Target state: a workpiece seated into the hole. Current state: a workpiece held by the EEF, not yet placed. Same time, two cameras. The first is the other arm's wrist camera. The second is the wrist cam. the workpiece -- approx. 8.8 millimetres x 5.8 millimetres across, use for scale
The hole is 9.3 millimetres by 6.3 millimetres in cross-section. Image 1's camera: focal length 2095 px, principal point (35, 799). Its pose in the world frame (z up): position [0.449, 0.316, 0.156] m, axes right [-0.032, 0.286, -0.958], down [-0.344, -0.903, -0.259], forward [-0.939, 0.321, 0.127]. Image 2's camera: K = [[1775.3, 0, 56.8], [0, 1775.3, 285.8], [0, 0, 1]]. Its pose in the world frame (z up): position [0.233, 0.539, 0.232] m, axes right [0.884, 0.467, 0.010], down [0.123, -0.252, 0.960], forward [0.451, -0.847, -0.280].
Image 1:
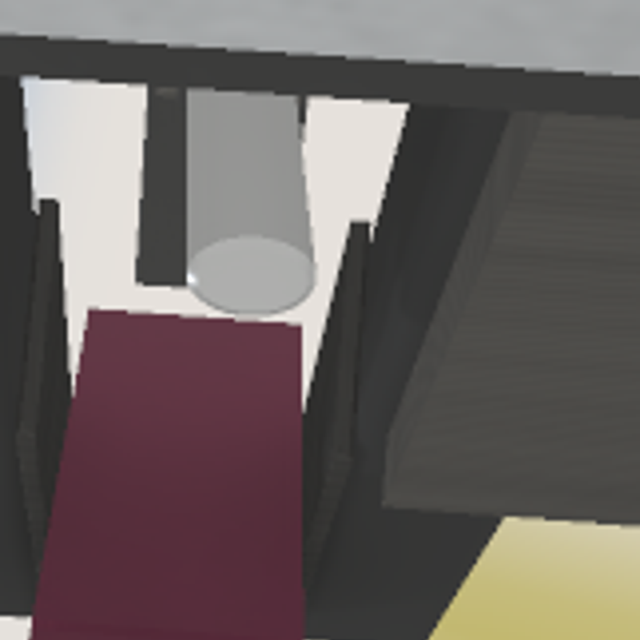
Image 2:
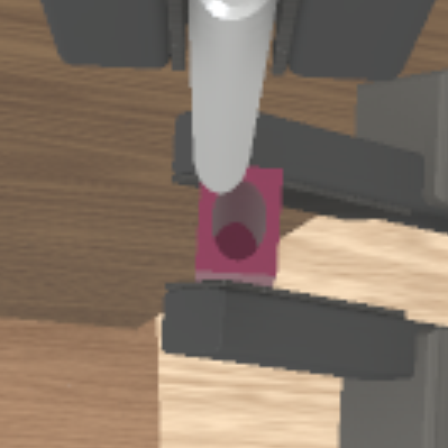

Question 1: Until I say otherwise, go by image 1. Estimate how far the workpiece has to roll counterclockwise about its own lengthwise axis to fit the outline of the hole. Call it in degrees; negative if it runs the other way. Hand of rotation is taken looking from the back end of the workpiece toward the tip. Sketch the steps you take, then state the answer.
Across its tip, its midline runs from (196, 278) to (306, 284)
Matched to the hole, that would run from (196, 277) to (306, 284)
So it's rolled about 0°
Answer: 0
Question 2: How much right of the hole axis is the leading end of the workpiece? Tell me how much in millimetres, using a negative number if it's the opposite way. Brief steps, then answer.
Tip at (251, 281), hole at (188, 388)
Gap along the axis ≈ 21.4 mm
Pushed straight in, it lands at (245, 430)
Its miss has a component of 60.0 px right
Scale that way ≈ 16.95 px/mm
Offset = 60.0 / 16.95 = 3.5 mm
Answer: 3.5
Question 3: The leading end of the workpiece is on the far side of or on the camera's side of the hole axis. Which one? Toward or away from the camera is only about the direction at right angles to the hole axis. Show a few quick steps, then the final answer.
Tip at (251, 281), hole at (188, 388)
Gap along the axis ≈ 21.4 mm
Pushed straight in, it lands at (245, 430)
Its miss has a component of 38.5 px away from the camera
Scale that way ≈ 15.31 px/mm
Offset = 38.5 / 15.31 = 2.5 mm
Answer: far side
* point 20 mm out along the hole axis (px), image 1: (200, 251)
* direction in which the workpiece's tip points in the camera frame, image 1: [-0.06, 0.61, -0.79]
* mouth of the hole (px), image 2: (239, 219)
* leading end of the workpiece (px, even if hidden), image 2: (221, 151)
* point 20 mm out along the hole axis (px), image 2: (243, 189)
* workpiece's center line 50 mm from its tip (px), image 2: (229, 47)
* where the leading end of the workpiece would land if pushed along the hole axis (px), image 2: (219, 187)
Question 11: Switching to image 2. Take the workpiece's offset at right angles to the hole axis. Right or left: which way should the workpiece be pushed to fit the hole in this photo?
It should be pushed to the right.
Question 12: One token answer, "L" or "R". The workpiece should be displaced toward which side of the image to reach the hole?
R
